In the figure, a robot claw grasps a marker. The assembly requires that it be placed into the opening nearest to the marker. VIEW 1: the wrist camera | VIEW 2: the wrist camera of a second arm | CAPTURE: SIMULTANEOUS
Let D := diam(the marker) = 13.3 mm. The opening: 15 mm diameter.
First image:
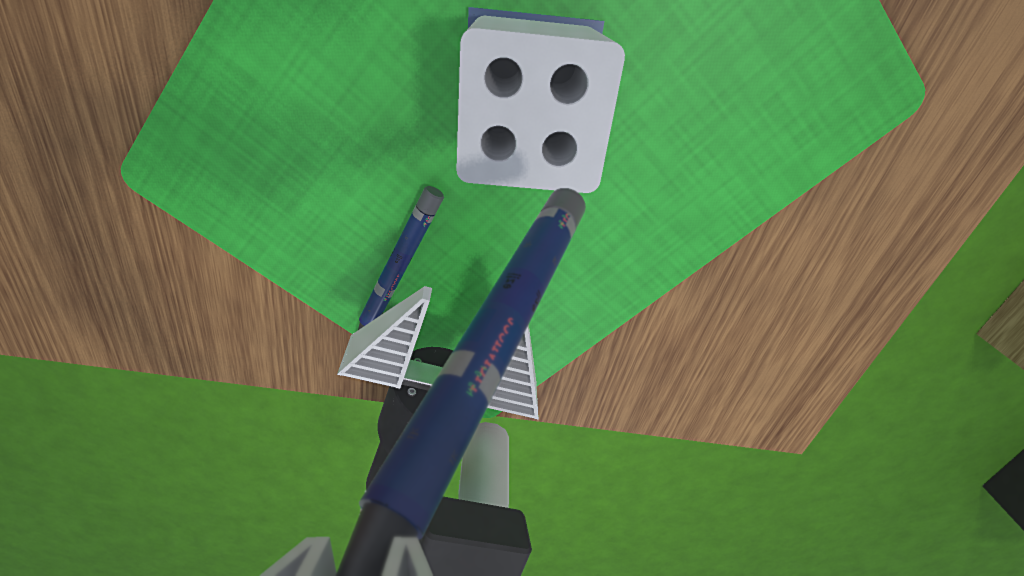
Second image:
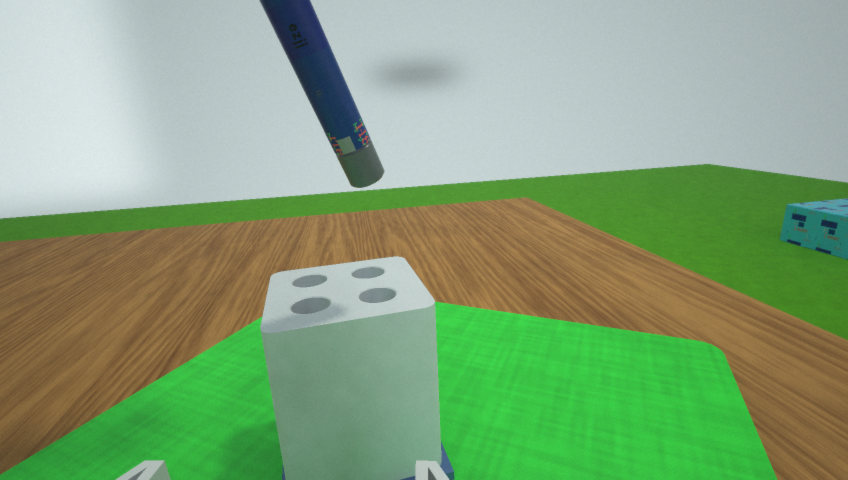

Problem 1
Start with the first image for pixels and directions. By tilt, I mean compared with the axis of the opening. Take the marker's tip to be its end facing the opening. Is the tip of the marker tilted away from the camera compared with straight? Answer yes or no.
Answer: no
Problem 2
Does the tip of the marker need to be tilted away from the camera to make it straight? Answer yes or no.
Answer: yes
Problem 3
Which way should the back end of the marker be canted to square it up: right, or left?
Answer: It should be canted right.
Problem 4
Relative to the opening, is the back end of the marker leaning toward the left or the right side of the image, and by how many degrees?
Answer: Toward the left side, 24 degrees
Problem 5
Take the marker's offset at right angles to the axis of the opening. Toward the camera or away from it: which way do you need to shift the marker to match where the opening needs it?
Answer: Toward
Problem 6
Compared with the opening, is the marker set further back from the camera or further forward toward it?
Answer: Further back
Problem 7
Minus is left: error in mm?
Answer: -2.2 mm
